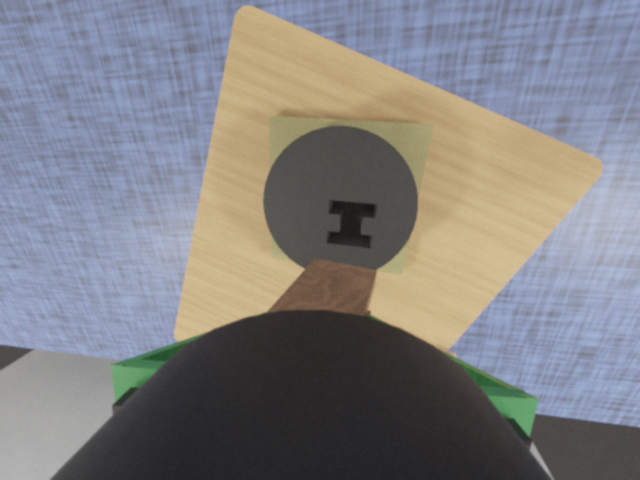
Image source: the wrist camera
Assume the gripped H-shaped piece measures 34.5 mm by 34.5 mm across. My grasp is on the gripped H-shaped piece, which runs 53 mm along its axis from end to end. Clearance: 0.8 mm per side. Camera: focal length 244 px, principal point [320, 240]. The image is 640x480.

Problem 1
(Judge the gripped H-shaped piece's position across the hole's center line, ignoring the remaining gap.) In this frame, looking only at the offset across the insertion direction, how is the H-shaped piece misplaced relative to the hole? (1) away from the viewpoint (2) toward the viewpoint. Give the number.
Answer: 1

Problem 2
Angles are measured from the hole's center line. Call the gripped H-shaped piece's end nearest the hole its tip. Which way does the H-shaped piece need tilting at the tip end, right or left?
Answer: Left

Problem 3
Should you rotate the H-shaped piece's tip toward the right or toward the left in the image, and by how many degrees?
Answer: Toward the left, 10°

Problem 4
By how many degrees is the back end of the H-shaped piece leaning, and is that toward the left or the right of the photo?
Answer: 10°, toward the left.
